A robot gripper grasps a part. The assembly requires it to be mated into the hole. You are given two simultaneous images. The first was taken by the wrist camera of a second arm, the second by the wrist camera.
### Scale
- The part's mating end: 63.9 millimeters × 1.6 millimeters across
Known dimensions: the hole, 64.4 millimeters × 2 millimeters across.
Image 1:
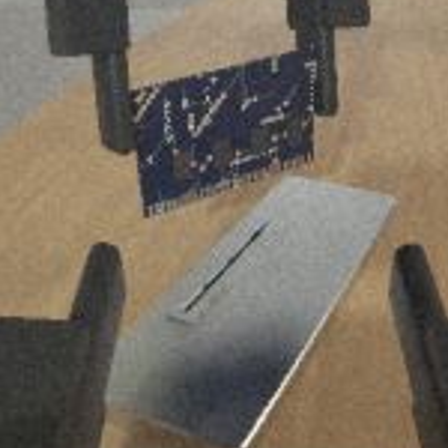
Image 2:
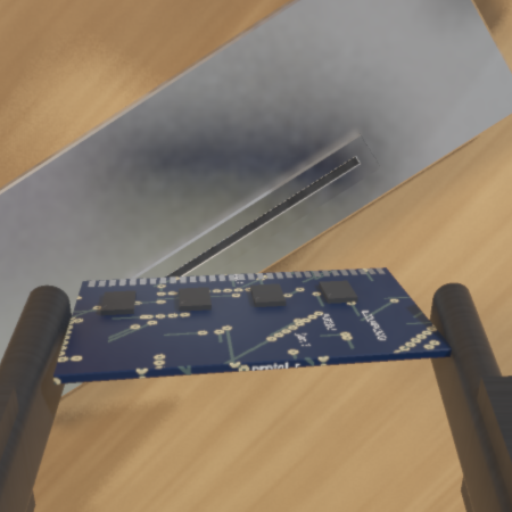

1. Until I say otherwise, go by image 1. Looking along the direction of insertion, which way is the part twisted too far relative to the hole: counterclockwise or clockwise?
clockwise
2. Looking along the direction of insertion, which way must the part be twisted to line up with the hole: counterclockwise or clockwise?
counterclockwise
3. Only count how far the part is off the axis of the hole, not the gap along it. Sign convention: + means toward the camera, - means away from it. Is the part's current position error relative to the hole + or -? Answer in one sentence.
The error is -.
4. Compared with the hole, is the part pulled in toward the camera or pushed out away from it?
Pushed out
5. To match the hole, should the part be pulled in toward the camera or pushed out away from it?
Pulled in
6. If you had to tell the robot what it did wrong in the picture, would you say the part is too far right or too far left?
I'd say it's too far right.
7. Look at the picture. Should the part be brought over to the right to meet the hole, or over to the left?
left
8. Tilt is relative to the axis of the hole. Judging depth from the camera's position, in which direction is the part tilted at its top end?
Toward the camera's position
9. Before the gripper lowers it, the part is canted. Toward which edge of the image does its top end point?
Left
